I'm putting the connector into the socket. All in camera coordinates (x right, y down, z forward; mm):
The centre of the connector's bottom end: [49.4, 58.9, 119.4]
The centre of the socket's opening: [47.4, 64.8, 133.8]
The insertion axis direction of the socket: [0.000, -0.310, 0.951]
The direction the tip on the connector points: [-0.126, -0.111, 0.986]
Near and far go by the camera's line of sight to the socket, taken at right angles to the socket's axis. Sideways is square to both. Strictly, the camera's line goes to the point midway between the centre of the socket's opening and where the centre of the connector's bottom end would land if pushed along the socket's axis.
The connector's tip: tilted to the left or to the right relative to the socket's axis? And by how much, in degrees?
12 deg left
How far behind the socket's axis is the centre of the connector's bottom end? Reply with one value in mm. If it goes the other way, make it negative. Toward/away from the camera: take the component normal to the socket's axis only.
-8.2
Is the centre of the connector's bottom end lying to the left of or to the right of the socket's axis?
Right
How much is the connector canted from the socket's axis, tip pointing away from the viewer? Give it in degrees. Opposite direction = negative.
7
